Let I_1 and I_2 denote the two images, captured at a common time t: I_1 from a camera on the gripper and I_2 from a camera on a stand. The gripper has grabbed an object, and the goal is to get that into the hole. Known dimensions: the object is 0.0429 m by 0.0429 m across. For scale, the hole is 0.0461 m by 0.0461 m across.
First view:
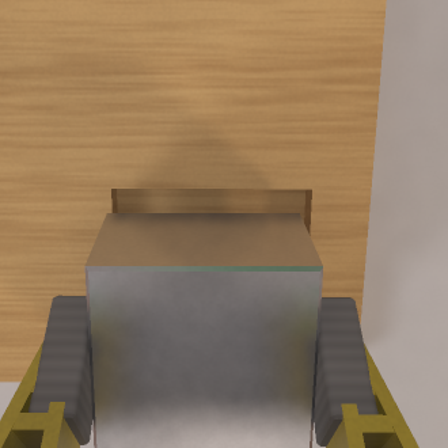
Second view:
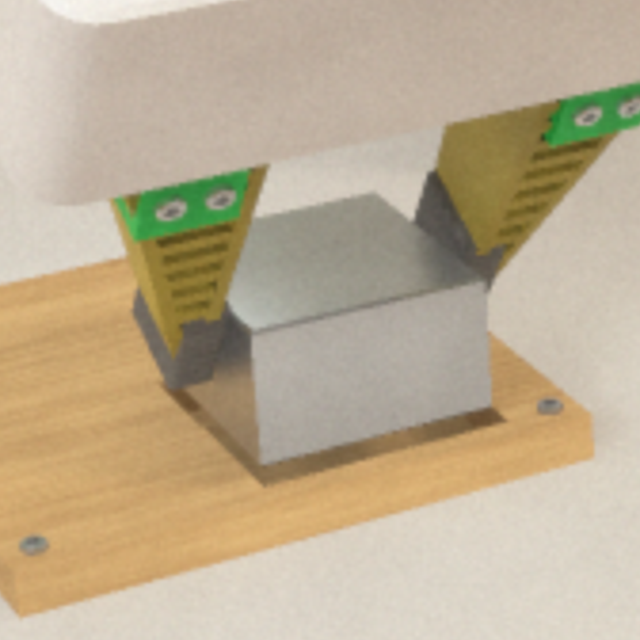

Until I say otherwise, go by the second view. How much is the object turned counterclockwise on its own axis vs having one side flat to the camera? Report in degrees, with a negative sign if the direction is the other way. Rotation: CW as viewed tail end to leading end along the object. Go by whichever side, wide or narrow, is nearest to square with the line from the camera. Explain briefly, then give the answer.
Across its leading end, its midline runs from (214, 417) to (433, 363)
Square to the camera, that would run from (205, 397) to (445, 382)
So it's rolled about 23° counterclockwise
=> 23

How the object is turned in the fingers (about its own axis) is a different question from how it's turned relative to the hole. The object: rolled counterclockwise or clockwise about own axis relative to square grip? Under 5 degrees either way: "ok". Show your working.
Across its leading end, its midline runs from (214, 417) to (433, 363)
Square in the fingers, that would run from (214, 417) to (433, 363)
So it's rolled about 0°
=> ok

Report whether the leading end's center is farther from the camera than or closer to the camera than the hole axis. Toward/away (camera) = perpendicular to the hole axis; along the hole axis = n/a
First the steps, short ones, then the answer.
The second view: leading end at (325, 389), hole at (331, 401)
The first view: leading end at (203, 297), hole at (211, 280)
Let g be the gap along the axis, d the offset away from the second view's camera, and s the offset to the right in the second view
s ≈ -0.9 mm
In the second view it looks 2.2 mm out along the axis: 0.89 g + 0.45 d = 2.2
In the first view it looks 3.9 mm out along the axis: 0.49 g - 0.79 d + 0.36 s = 3.9
Solving: g = 3.9 mm, d = -2.9 mm
=> closer
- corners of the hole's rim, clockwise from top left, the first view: (111, 188), (312, 189), (303, 364), (117, 363)
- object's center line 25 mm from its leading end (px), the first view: (203, 370)
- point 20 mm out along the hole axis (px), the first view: (212, 330)
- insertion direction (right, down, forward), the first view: [0.00, -0.23, 0.97]
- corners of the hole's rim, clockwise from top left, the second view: (157, 382), (394, 324), (509, 421), (263, 487)
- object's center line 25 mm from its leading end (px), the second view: (316, 259)
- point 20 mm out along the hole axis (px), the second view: (323, 299)
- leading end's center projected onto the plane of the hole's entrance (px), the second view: (327, 409)
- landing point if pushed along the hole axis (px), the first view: (203, 288)
